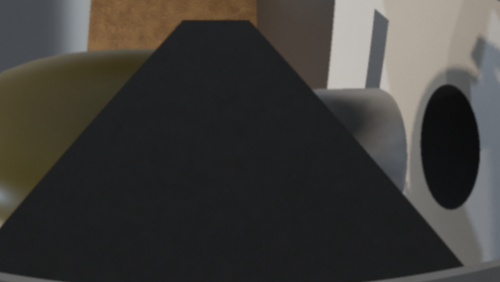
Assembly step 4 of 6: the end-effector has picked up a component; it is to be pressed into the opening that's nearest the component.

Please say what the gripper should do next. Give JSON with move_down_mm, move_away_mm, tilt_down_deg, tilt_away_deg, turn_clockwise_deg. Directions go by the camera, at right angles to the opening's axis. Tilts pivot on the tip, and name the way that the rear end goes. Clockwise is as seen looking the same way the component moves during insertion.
{"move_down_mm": 0.0, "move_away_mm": 0.0, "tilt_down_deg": 0, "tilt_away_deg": 0, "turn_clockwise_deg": 0}
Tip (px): [382, 152]
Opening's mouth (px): [446, 147]
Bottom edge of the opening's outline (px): [448, 209]
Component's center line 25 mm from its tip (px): [211, 157]
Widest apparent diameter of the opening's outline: 126 px
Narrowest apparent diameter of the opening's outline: 60 px
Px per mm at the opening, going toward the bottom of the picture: 6.4
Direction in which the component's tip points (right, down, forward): [1.00, 0.00, 0.00]
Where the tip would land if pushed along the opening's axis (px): [446, 147]
